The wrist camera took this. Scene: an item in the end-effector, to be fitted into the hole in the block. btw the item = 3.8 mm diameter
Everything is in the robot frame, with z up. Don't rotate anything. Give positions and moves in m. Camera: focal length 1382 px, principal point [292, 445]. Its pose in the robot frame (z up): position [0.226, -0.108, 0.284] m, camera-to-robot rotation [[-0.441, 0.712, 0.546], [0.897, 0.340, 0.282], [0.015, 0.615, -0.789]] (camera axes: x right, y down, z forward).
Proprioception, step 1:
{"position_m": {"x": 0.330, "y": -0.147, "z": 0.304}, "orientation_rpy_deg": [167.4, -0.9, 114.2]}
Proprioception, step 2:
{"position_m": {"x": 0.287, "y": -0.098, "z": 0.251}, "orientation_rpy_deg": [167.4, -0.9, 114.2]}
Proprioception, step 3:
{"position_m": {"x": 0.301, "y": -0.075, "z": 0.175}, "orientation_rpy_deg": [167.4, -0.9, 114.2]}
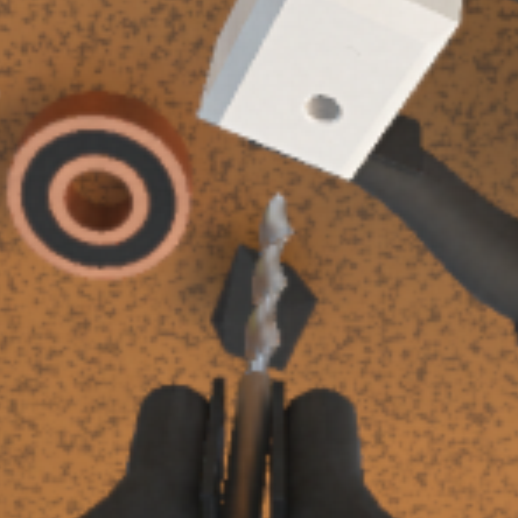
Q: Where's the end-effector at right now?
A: {"x": 0.301, "y": -0.075, "z": 0.175}

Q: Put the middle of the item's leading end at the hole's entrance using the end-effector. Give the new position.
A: {"x": 0.292, "y": -0.074, "z": 0.165}

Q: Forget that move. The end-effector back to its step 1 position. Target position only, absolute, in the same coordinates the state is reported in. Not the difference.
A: {"x": 0.330, "y": -0.147, "z": 0.304}
